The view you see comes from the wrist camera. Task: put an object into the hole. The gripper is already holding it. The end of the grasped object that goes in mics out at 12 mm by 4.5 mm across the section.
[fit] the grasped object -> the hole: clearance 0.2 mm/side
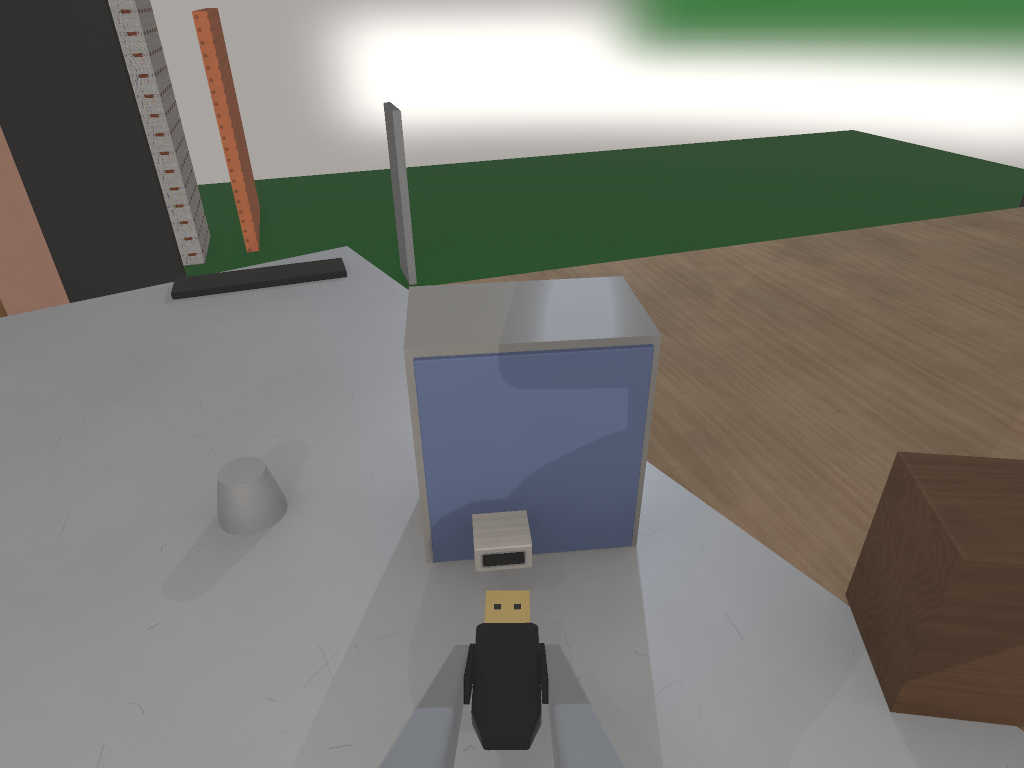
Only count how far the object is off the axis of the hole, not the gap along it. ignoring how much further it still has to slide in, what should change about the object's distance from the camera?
make it closer

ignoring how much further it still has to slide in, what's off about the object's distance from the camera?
it's too far

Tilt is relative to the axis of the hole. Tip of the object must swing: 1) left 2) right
1
